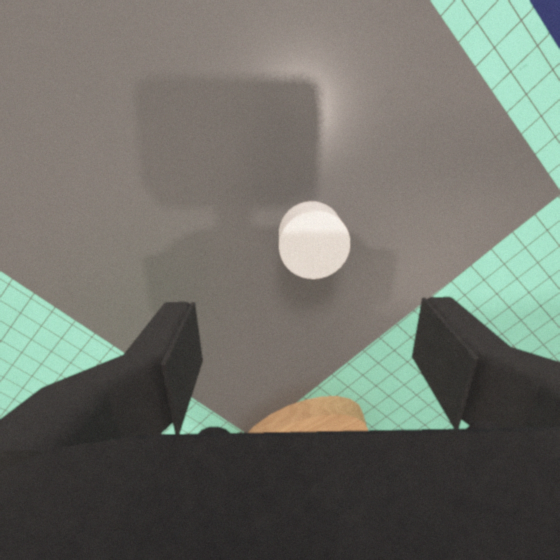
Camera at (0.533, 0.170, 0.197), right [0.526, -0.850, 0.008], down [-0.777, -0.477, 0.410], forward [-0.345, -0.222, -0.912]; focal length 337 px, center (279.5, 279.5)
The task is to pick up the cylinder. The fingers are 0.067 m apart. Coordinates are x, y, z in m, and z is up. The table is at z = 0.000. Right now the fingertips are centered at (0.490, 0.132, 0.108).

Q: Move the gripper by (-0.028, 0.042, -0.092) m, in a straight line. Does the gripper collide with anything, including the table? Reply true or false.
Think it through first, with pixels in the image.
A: Path of the gripper's tip: (307, 330) to (203, 243)
Height above the table: 0.108 m to 0.017 m
After 0.096 m, a finger hits the cylinder at (279, 247).
Answer: true
